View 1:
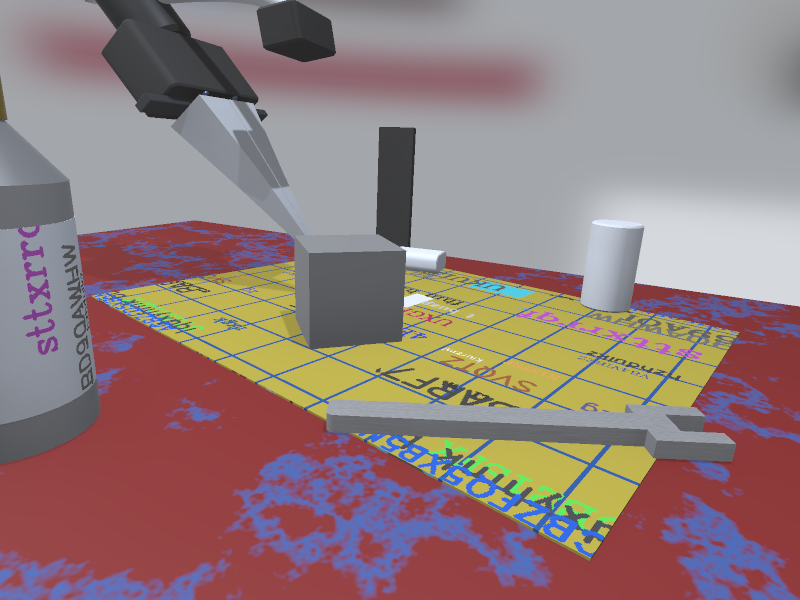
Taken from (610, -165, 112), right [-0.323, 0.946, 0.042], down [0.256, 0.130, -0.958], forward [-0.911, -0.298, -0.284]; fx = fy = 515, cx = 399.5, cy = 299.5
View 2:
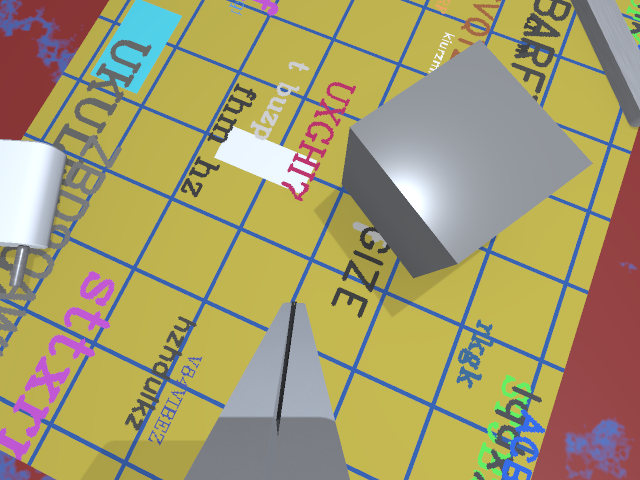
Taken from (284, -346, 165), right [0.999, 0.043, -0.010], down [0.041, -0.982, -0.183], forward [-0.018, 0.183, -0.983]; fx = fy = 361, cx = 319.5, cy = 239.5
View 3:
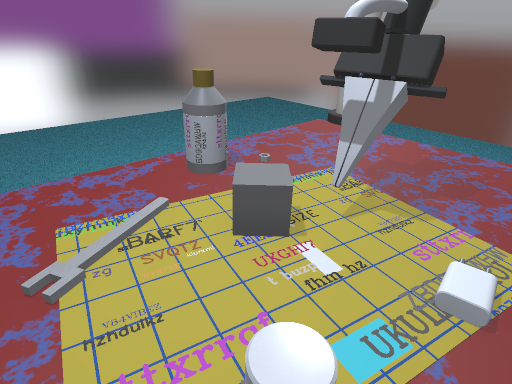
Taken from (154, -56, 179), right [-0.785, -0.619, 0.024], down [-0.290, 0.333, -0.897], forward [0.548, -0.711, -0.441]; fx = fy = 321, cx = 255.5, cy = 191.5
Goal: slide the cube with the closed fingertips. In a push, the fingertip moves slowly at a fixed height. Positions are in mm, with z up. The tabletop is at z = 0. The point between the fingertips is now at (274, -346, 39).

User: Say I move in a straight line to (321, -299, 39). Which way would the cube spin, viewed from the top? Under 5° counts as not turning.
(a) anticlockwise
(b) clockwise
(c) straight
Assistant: c
